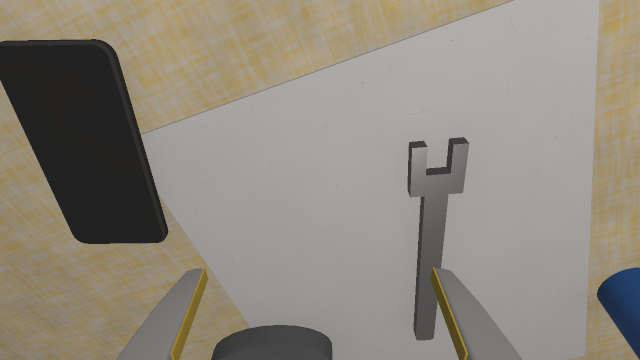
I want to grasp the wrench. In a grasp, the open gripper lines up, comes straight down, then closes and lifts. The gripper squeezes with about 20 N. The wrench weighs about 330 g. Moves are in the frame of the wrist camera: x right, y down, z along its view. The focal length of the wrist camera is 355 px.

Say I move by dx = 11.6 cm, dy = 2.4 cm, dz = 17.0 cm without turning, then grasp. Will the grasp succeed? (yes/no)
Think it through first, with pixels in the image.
Open fingertips: [412, 248] and [506, 248]
Their height above the table: 0.4 cm
Way in: clear.
The fingers overlap it by 0.6 cm from their tips.
Width at the pads: 1.7 cm
Once gripped, the pads press on it about 5° from head-on.
Weight: about 330 g
Center of mass: [430, 247], 0.2 cm horizontally from the middle of where it's gripped
The pads can hold that.
Answer: yes

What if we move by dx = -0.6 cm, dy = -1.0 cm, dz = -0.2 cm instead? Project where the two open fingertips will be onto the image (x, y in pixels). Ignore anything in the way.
[187, 245] and [415, 245]
